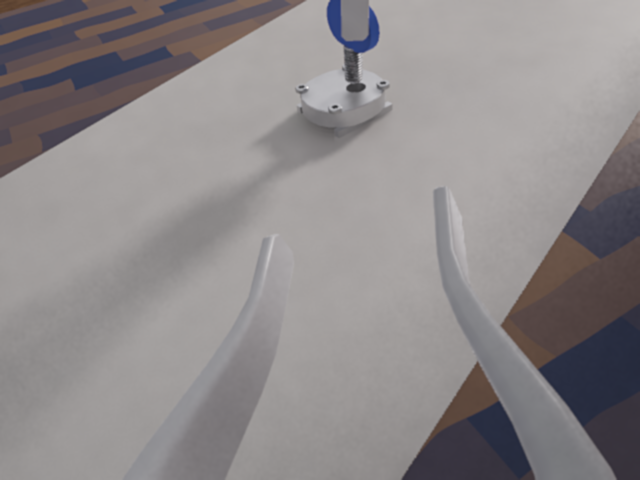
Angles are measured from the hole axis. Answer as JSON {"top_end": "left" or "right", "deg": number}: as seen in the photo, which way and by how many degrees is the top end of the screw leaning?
{"top_end": "right", "deg": 2}
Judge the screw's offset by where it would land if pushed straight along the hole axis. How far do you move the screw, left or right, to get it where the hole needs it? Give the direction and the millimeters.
0.8 mm right
